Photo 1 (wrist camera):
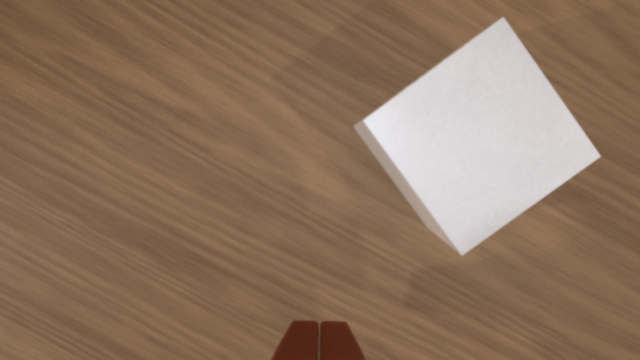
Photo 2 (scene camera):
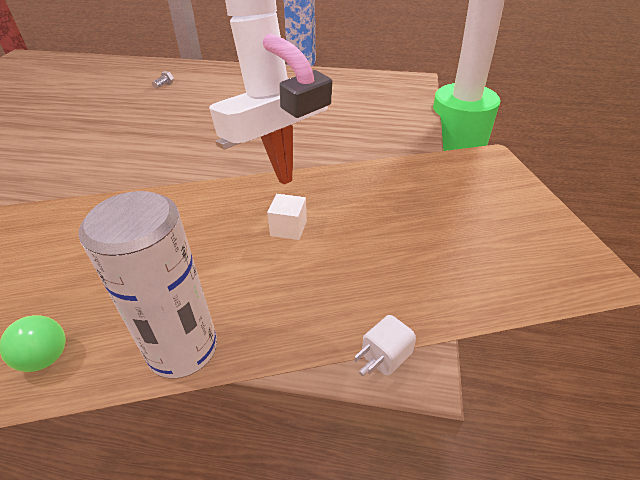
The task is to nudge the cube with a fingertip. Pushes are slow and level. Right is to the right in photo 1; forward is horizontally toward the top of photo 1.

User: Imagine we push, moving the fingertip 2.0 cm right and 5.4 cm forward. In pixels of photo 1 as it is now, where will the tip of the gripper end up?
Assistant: (423, 64)

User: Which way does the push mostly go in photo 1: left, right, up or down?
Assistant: up

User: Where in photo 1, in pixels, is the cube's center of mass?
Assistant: (459, 139)

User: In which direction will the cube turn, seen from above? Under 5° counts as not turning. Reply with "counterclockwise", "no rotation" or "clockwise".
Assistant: clockwise
